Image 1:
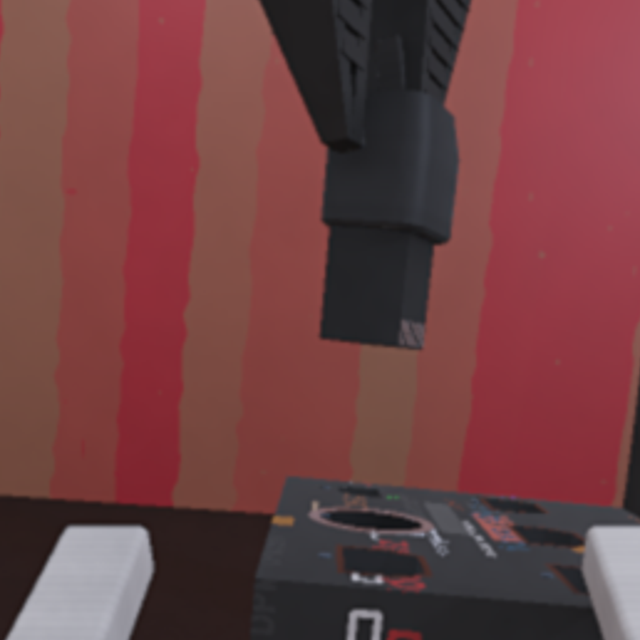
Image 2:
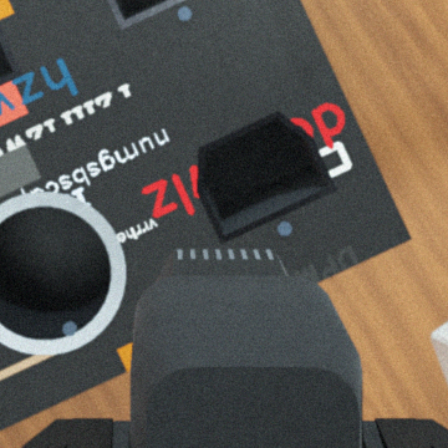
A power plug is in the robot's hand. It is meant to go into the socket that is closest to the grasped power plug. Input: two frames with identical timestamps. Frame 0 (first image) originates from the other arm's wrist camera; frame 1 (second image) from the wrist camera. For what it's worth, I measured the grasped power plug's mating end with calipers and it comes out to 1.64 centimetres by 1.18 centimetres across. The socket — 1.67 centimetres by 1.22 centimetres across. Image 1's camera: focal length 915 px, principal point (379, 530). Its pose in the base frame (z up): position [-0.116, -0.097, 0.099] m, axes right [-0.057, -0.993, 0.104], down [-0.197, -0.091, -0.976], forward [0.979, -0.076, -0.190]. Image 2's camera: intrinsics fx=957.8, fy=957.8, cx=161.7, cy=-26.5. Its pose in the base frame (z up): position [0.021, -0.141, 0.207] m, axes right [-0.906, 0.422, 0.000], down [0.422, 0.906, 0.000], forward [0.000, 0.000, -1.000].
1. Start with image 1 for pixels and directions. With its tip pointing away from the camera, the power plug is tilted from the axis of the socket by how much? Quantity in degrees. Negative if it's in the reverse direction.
0

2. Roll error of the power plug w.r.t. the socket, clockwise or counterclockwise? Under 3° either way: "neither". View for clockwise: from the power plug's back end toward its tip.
clockwise

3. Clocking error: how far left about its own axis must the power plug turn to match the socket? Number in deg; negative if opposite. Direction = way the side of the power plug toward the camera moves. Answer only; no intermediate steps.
-25

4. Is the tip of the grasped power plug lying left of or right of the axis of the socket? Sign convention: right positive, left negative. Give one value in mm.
-4.6

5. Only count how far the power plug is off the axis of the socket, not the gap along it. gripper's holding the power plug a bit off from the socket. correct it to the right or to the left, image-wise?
to the right

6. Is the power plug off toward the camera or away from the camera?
away from the camera

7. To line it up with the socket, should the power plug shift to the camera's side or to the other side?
the camera's side
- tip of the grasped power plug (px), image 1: (375, 345)
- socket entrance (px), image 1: (382, 562)
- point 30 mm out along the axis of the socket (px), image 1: (404, 363)
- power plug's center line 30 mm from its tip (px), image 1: (396, 142)
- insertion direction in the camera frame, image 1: [-0.10, 0.98, 0.19]
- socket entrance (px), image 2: (258, 173)
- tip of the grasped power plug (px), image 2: (223, 301)
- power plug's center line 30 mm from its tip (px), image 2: (247, 428)
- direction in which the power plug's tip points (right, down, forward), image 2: [0.00, 0.00, 1.00]
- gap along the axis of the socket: 32.2 mm
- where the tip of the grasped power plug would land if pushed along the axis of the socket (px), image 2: (209, 226)
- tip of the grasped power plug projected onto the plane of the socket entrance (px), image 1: (355, 546)
